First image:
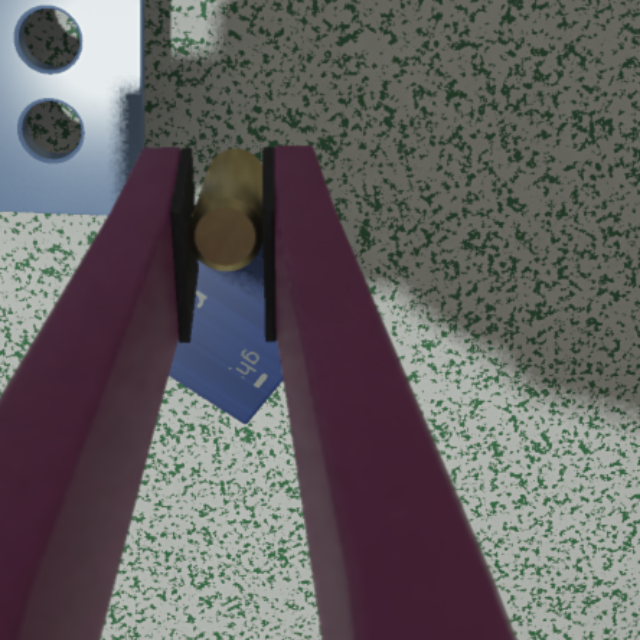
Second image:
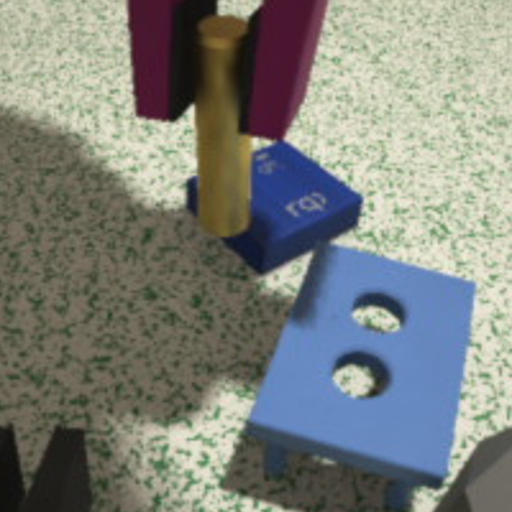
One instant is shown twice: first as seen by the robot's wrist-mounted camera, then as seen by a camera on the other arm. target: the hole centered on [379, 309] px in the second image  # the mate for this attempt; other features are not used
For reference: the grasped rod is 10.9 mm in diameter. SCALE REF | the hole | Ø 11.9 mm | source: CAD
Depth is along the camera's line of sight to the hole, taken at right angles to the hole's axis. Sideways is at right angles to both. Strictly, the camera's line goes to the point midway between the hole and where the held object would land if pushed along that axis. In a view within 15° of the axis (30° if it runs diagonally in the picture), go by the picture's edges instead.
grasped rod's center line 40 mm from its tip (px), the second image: (223, 69)
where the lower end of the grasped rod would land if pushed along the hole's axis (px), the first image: (237, 163)

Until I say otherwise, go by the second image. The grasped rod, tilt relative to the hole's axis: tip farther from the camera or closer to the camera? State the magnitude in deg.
farther, 5.7 degrees
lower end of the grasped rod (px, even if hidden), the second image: (224, 222)
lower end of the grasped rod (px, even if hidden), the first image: (236, 175)
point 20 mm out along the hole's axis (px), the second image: (397, 241)
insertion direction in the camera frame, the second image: [-0.04, 0.64, 0.77]

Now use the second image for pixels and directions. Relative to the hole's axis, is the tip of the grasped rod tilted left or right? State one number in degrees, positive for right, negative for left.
0.5

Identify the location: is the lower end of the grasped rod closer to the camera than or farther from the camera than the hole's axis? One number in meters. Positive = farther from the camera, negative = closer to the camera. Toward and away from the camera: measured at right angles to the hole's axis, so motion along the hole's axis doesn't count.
0.011

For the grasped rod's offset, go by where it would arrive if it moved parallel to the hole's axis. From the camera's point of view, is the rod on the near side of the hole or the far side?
The far side.
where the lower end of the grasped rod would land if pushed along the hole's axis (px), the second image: (223, 251)
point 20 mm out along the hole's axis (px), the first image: (27, 157)
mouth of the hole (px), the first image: (50, 131)
